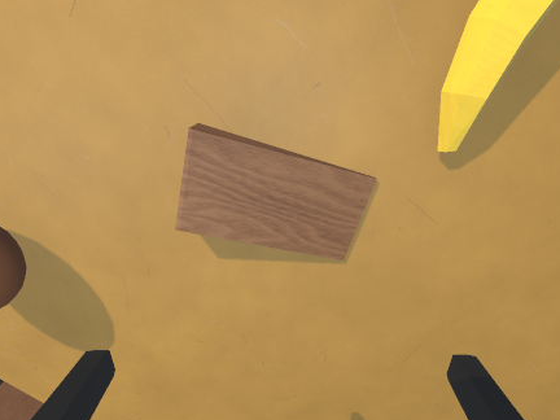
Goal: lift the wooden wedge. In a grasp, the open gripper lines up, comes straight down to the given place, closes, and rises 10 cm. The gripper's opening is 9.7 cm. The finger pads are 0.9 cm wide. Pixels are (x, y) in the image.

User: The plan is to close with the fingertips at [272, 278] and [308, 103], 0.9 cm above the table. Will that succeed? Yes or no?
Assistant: Yes
